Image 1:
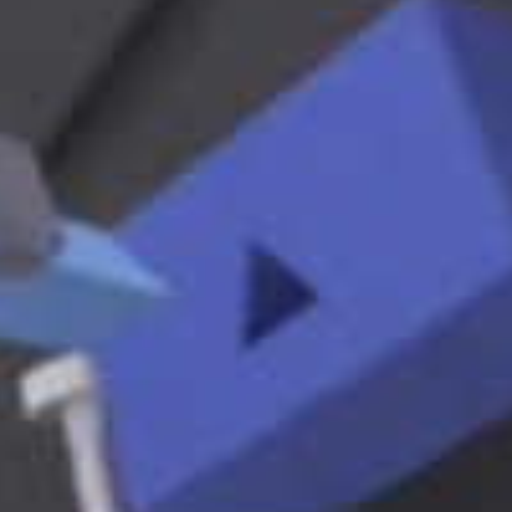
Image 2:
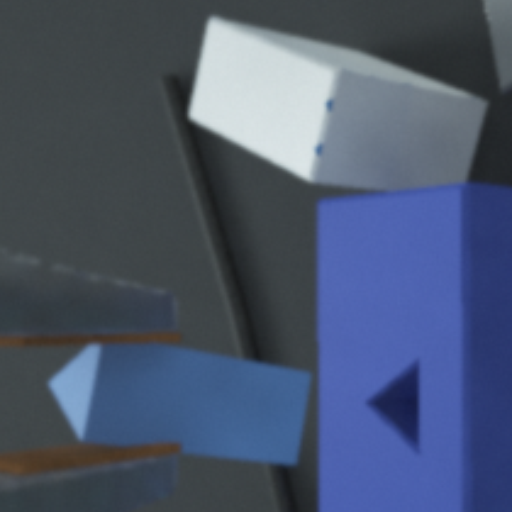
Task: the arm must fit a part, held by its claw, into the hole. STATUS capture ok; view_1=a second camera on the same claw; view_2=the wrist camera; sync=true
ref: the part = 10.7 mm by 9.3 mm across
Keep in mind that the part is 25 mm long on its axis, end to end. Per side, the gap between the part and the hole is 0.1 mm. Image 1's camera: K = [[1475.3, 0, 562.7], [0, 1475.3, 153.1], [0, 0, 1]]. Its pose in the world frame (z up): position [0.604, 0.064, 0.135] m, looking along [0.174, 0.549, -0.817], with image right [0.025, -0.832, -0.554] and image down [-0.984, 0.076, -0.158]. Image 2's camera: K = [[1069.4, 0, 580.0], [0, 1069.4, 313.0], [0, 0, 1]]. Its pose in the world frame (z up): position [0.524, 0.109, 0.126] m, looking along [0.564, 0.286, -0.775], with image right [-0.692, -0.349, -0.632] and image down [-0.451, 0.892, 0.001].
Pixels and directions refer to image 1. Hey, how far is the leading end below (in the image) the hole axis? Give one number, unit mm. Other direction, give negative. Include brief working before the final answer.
Leading end at (119, 294), hole at (268, 297)
Gap along the axis ≈ 18.6 mm
Pushed straight in, it lands at (272, 309)
Its miss has a component of 11.9 px down in the image
Scale that way ≈ 10.37 px/mm
Offset = 11.9 / 10.37 = 1.1 mm
Answer: 1.1

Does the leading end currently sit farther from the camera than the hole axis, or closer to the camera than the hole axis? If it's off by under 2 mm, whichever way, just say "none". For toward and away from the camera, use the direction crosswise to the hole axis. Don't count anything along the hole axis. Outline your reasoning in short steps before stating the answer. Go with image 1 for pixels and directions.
Image 1: leading end at (119, 294), hole at (268, 297)
Image 2: leading end at (287, 417), hole at (400, 405)
Let g be the gap along the axis, d the offset away from image 1's camera, and s the offset downward in image 1
s ≈ 1.1 mm
In image 1 it looks 12.7 mm out along the axis: 0.71 g + 0.71 d = 12.7
In image 2 it looks 0.2 mm across the axis (down is positive): 0.78 d + 0.63 s = 0.2
Solving: g = 18.5 mm, d = -0.6 mm
Answer: none

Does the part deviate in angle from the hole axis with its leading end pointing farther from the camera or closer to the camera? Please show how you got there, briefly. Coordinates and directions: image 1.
If it were straight, the part would be seen about 51° from end-on
It's seen about 41° from end-on
Its back end leans 51 - 41 = 10° closer to the camera, so its leading end points farther from the camera
Answer: Farther

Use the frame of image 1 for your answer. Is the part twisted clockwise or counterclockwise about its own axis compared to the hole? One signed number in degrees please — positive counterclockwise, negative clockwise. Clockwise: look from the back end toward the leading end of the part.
0
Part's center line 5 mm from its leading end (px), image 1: (80, 283)
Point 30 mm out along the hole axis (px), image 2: (192, 423)
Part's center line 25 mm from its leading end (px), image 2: (80, 386)
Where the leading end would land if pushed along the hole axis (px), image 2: (407, 406)
